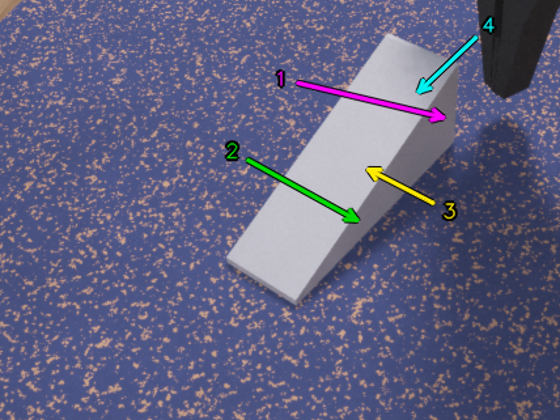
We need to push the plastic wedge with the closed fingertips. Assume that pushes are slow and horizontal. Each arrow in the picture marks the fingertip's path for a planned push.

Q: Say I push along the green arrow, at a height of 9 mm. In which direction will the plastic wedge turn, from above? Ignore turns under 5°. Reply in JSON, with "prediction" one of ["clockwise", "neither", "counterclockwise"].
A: {"prediction": "counterclockwise"}

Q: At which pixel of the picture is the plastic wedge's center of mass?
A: (368, 151)

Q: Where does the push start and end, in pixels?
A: From (248, 160) to (356, 220)
